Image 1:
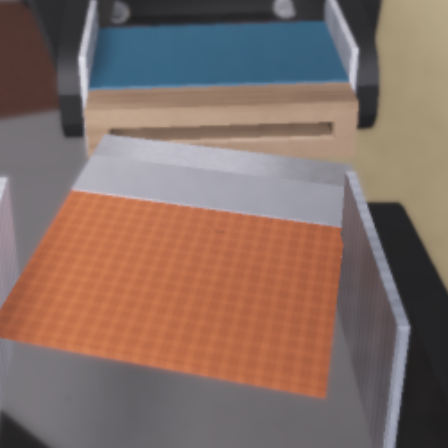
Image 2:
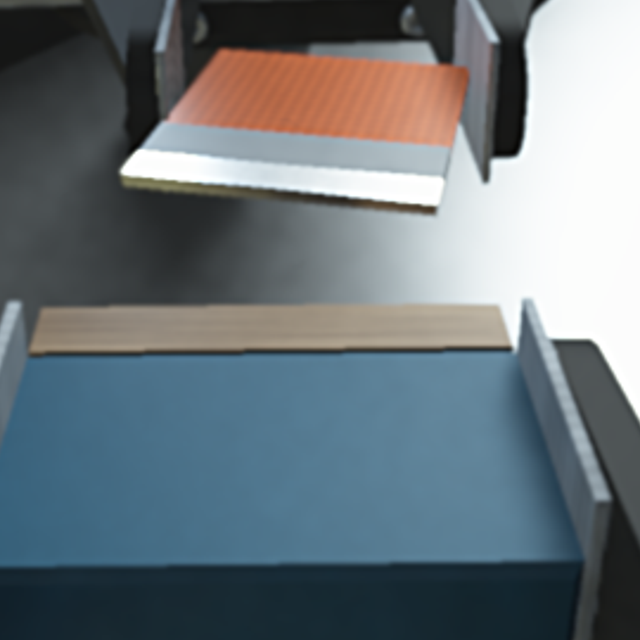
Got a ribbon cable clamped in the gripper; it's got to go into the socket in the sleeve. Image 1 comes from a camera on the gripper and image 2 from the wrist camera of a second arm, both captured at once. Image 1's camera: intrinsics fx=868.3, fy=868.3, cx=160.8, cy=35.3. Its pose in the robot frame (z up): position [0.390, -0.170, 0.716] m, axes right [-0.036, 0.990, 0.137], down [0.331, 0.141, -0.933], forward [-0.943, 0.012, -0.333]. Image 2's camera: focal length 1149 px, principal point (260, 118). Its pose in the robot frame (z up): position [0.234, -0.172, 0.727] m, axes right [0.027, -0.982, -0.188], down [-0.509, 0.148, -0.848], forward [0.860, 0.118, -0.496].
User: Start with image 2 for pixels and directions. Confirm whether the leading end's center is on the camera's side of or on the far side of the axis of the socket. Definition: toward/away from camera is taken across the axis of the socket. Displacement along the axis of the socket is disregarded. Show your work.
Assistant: Image 2: leading end at (274, 194), socket at (271, 349)
Image 1: leading end at (224, 153), socket at (221, 133)
Let g be the gap along the axis, d the offset away from image 2's camera, and s the offset to the right in image 2
s ≈ 0.4 mm
In image 2 it looks 12.1 mm out along the axis: 0.59 g - 0.81 d = 12.1
In image 1 it looks 2.0 mm out along the axis: 0.52 g + 0.85 d - 0.08 s = 2.0
Solving: g = 12.9 mm, d = -5.5 mm
=> camera's side

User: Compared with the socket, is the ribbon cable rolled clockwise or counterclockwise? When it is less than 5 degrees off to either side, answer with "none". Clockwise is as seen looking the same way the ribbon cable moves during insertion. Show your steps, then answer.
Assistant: Across its leading end, its midline runs from (122, 179) to (436, 210)
Matched to the socket, that would run from (122, 177) to (436, 212)
So it's rolled about 1° clockwise
=> none

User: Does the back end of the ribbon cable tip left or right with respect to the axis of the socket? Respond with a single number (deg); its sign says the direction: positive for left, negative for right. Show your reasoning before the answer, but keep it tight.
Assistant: Leading end at (274, 194)
20 mm back along its center line: (325, 95)
If it were straight, that would be at (272, 92)
The difference has a component of 52.8 px right
At about 10.52 px/mm, that's 52.8 / 10.52 = 5.0 mm
Its back end leans asin(5.0 / 20) = 14° that way, so its leading end points left
=> -14

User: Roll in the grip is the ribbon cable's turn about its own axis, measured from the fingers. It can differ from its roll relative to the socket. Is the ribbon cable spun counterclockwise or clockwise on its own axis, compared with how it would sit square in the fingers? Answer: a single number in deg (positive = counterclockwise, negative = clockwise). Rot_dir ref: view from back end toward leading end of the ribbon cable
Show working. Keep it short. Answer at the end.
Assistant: Across its leading end, its midline runs from (122, 179) to (436, 210)
Square in the fingers, that would run from (122, 179) to (436, 210)
So it's rolled about 0°
=> 0

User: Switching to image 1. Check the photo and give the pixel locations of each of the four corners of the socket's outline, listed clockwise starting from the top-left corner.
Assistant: (110, 130), (332, 124), (332, 136), (110, 143)

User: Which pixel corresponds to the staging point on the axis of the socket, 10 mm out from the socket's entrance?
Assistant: (226, 182)

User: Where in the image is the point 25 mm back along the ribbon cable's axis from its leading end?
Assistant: (162, 326)

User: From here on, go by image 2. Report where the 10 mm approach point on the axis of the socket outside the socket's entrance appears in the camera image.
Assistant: (270, 273)

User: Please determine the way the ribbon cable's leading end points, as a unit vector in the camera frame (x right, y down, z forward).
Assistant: [-0.25, 0.41, -0.88]

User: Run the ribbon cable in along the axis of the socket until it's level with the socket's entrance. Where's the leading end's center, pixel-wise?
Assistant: (276, 283)

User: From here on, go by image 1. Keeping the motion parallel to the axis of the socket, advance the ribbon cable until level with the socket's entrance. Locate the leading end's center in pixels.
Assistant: (217, 93)
